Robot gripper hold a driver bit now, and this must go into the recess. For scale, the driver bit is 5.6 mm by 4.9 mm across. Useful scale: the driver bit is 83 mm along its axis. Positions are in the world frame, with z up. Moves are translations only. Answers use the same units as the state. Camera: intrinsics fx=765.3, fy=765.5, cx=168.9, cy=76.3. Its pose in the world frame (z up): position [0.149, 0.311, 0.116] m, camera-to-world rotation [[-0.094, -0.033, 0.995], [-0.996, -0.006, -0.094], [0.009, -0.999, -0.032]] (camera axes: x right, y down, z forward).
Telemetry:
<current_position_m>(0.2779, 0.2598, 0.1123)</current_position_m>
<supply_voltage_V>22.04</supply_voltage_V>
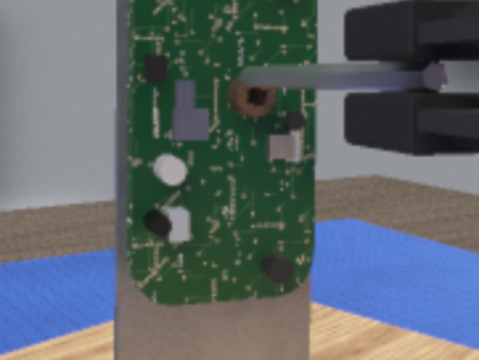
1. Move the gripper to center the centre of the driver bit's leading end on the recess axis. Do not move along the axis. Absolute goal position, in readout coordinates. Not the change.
(0.2785, 0.2563, 0.1069)
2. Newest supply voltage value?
22.04 V
